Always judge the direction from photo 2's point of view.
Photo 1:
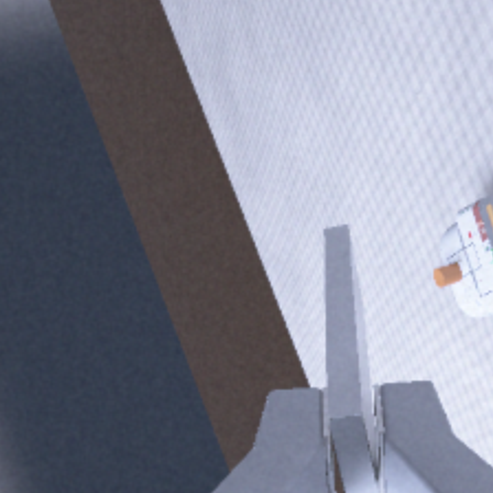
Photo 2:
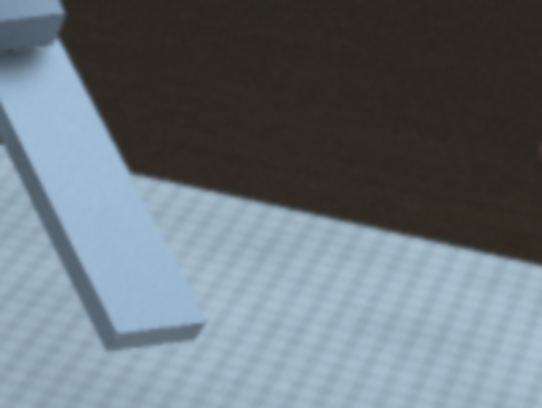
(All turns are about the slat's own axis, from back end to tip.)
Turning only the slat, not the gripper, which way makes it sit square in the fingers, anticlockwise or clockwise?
anticlockwise

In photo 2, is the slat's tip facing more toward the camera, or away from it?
toward

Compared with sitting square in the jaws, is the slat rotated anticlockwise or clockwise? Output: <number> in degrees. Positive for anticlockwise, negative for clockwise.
-7.2
